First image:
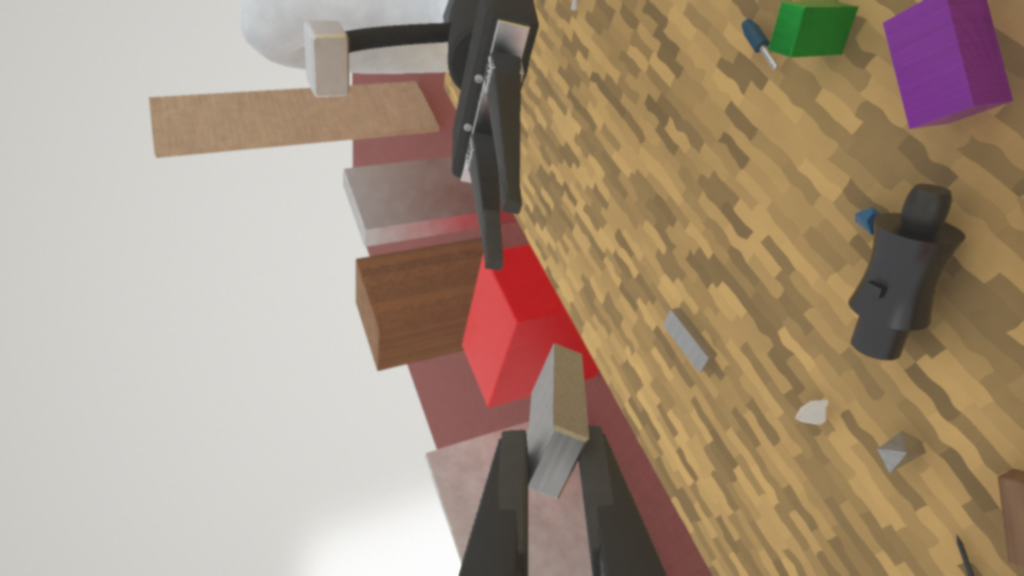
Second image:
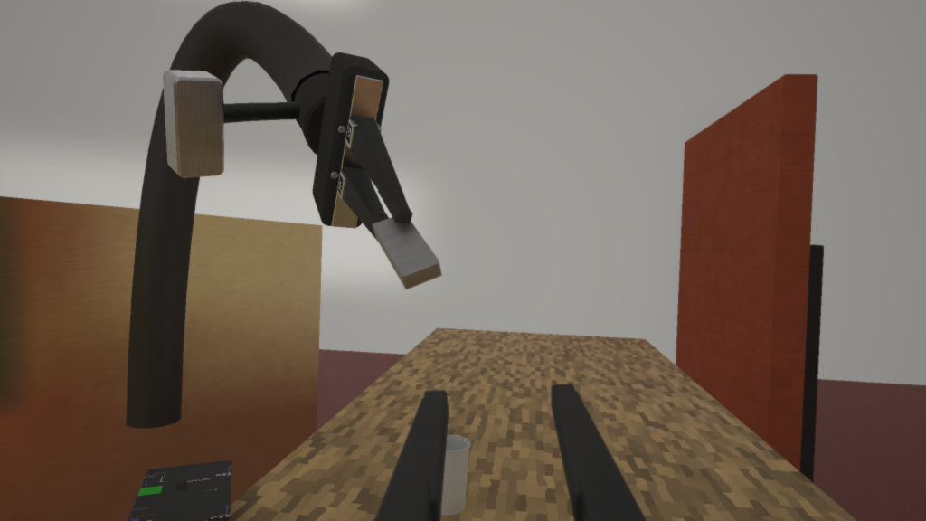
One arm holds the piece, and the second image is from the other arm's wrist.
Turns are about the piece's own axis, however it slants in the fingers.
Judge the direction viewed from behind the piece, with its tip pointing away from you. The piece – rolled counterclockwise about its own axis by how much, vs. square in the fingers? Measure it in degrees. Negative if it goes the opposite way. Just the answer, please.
-26
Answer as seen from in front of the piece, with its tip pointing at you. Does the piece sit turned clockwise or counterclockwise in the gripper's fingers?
counterclockwise
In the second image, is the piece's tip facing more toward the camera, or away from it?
toward
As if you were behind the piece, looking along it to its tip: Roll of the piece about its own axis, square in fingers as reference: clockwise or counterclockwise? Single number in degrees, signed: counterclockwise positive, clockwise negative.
-26
